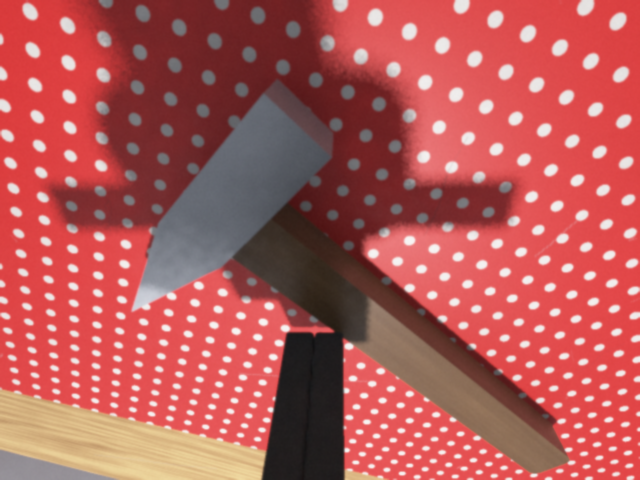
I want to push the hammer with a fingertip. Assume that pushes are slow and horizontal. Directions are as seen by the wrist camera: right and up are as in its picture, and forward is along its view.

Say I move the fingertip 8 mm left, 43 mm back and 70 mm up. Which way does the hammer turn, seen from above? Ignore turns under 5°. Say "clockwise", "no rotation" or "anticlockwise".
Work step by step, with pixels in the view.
The push goes from (315, 349) to (279, 100).
In the view, it goes mostly up.
The center of mass is at (259, 224). Projected to the push's height, it's at (255, 234).
The push's line passes right of the center of mass.
Pushing up, right of the center of mass, turns it counterclockwise.
Answer: anticlockwise

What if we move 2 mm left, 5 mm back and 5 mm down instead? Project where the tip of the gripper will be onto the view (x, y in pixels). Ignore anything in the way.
(309, 370)

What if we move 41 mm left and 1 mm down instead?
(198, 351)

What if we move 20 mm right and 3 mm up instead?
(374, 341)
